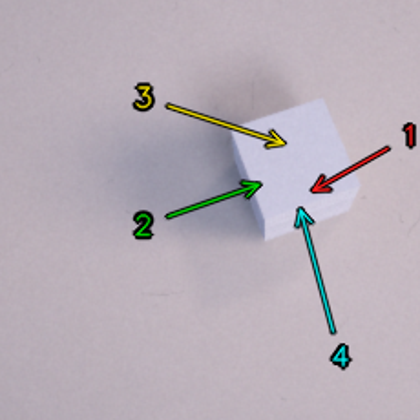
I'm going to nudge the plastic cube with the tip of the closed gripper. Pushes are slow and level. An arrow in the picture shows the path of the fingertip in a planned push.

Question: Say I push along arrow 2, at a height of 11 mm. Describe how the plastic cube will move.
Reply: It slides along with almost no turn.
